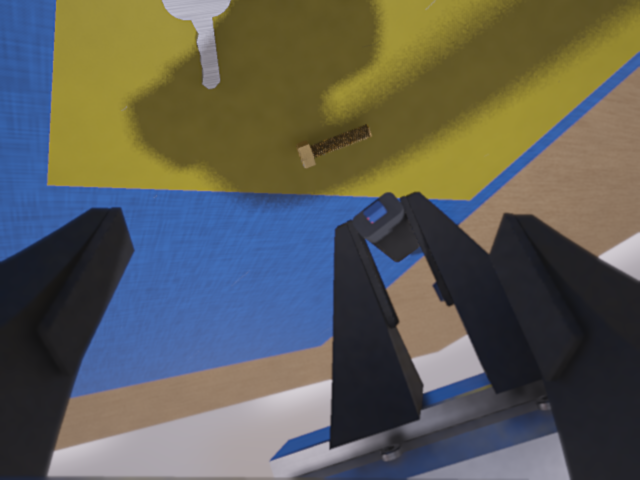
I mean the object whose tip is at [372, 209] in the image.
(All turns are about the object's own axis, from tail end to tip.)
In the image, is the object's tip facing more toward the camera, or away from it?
Toward
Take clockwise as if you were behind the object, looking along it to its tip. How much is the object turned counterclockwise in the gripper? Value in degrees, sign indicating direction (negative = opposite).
-14.2
